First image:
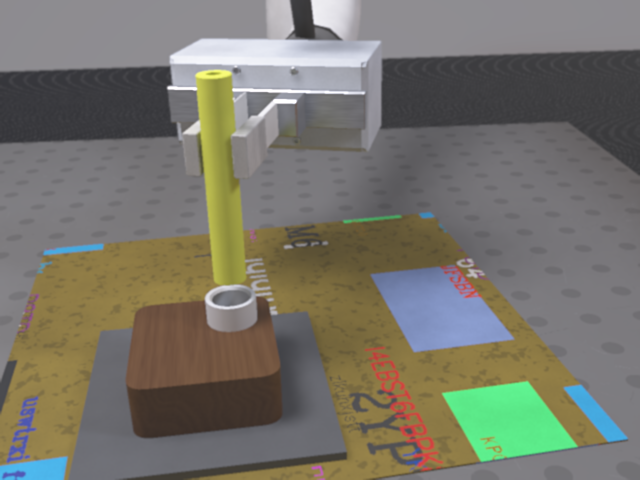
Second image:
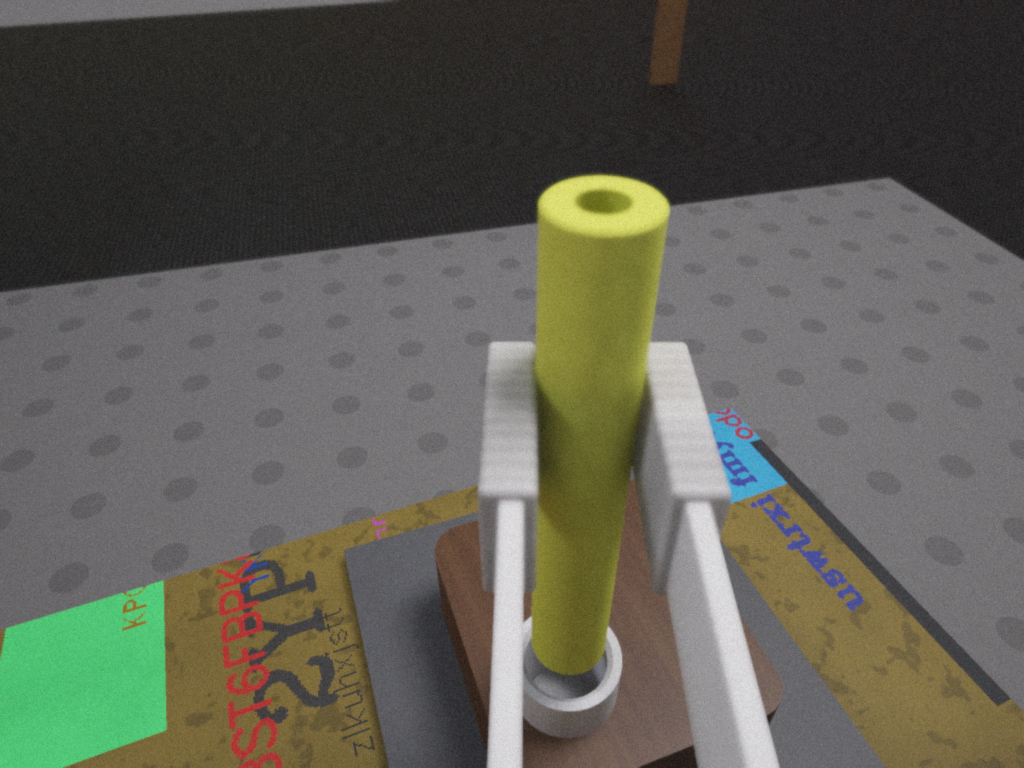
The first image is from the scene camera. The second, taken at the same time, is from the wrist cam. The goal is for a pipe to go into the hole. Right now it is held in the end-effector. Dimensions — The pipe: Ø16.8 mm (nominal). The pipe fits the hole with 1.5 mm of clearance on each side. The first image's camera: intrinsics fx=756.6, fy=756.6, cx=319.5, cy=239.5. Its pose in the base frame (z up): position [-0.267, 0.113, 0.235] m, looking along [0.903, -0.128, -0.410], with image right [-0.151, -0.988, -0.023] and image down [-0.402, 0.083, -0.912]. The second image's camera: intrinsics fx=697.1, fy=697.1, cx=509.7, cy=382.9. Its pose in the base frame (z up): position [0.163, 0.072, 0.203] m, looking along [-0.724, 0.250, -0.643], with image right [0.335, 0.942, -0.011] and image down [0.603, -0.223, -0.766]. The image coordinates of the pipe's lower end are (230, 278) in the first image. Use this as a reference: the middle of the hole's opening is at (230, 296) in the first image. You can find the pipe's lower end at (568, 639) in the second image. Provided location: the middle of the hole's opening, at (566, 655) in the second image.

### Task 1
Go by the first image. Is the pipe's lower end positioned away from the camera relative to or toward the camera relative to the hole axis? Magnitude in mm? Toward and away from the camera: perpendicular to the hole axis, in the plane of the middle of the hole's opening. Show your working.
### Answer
The first image: lower end at (230, 278), hole at (230, 296)
The second image: lower end at (568, 639), hole at (566, 655)
Let g be the gap along the axis, d the offset away from the first image's camera, and s the offset to the right in the first image
s ≈ 0.6 mm
In the first image it looks 9.4 mm out along the axis: 0.88 g + 0.47 d = 9.4
In the second image it looks 3.5 mm out along the axis: 0.48 g - 0.78 d - 0.4 s = 3.5
Solving: g = 10.0 mm, d = 1.3 mm
=> Away, 1.3 mm
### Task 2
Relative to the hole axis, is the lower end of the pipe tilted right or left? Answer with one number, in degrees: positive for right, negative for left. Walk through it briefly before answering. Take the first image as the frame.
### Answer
Lower end at (230, 278)
50 mm back along its center line: (222, 188)
If it were straight, that would be at (222, 188)
The difference has a component of 0.0 px left
At about 2.04 px/mm, that's 0.0 / 2.04 = 0.0 mm
Its back end leans asin(0.0 / 50) = 0° that way
=> 0
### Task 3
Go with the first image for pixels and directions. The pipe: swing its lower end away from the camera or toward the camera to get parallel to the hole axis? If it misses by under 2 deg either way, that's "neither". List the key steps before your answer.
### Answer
If it were straight, the pipe would be seen about 63° from end-on
It's seen about 63° from end-on
Its back end leans 63 - 63 = 0°
=> neither
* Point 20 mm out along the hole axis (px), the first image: (227, 262)
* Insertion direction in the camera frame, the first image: [0.02, 0.91, 0.41]
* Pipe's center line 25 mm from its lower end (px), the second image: (573, 574)
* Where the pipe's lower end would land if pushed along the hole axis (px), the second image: (566, 661)
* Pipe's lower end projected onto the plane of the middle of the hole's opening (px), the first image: (231, 295)
